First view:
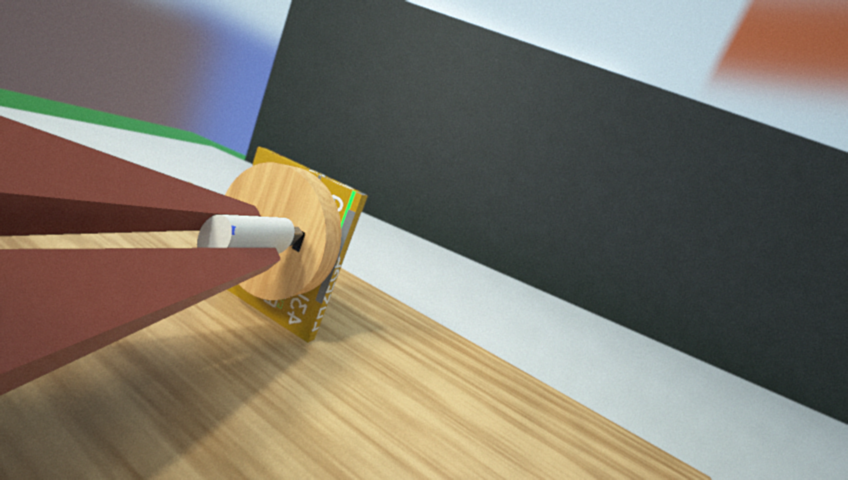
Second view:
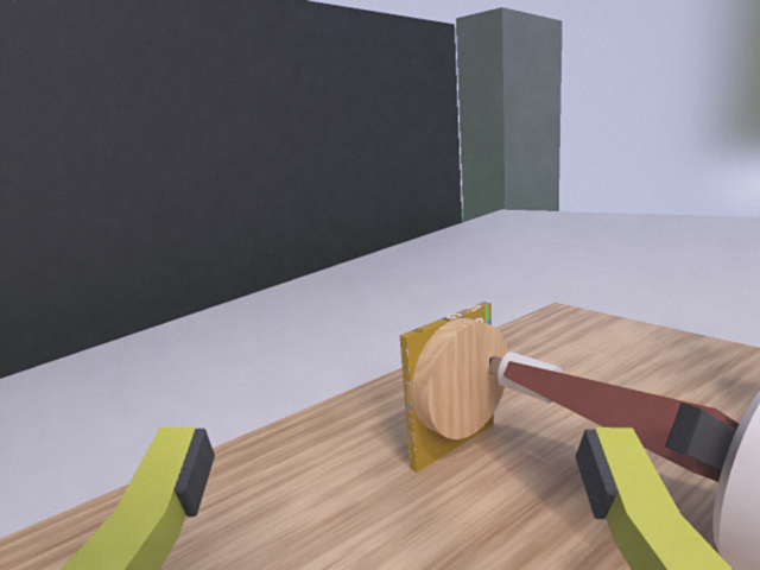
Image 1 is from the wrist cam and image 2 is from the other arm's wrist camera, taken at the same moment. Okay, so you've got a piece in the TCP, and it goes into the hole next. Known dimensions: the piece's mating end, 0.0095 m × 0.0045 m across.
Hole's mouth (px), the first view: (298, 240)
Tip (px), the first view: (294, 236)
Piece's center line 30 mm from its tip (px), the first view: (235, 237)
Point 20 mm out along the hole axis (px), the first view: (263, 243)
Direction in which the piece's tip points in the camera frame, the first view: [0.36, -0.02, 0.93]
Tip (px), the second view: (492, 363)
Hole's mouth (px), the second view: (492, 364)
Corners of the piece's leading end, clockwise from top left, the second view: (492, 355), (497, 356), (492, 372), (487, 371)
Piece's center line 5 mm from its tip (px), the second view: (499, 366)
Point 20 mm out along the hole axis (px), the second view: (522, 375)
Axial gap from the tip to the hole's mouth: 2 mm
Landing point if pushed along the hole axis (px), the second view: (490, 363)
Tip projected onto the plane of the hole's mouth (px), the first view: (297, 236)
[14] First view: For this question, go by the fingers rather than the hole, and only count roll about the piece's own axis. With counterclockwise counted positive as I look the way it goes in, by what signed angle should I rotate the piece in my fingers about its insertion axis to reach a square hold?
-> -6.4°
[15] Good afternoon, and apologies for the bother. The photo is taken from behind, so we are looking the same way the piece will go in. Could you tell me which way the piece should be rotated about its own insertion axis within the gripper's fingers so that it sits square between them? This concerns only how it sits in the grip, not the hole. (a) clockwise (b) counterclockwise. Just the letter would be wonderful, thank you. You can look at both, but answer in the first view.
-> a
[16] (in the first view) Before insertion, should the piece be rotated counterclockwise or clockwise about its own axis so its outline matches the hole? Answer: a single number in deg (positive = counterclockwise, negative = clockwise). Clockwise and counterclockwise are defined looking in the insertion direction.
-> 27.9
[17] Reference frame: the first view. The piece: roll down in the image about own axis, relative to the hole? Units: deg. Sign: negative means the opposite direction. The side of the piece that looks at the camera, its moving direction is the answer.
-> 27.9
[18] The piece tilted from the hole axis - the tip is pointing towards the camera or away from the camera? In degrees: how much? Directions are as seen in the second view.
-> Away, 1.6 degrees
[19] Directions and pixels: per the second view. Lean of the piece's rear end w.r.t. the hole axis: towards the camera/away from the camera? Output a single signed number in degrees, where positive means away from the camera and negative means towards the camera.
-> -1.6
